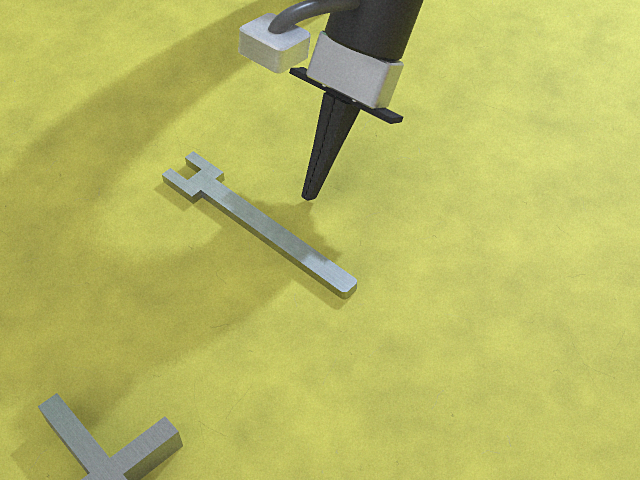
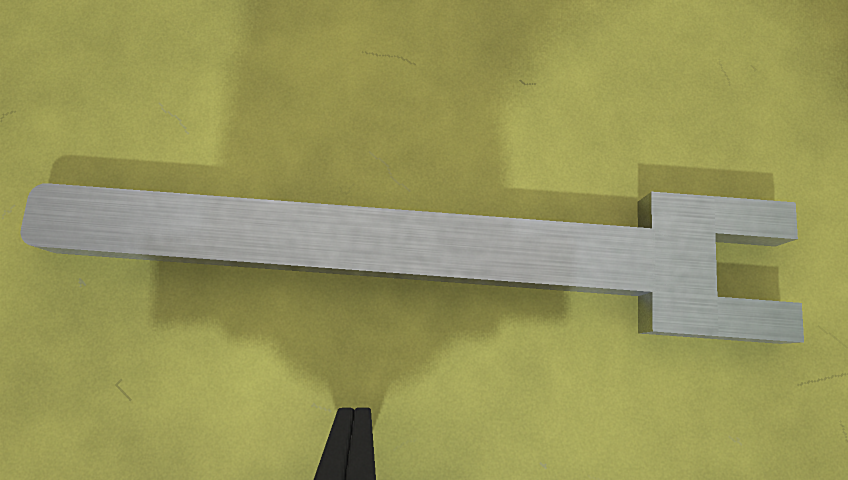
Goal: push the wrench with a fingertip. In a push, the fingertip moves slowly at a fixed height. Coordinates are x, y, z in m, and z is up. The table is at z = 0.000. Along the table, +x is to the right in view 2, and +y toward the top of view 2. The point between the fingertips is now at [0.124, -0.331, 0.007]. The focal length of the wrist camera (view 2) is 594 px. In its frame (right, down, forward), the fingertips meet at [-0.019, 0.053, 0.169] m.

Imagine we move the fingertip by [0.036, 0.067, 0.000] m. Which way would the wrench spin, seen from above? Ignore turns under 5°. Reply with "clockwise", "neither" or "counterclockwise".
neither

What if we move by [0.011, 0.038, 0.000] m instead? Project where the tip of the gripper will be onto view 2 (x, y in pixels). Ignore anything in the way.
[393, 293]

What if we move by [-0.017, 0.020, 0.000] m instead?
[299, 352]
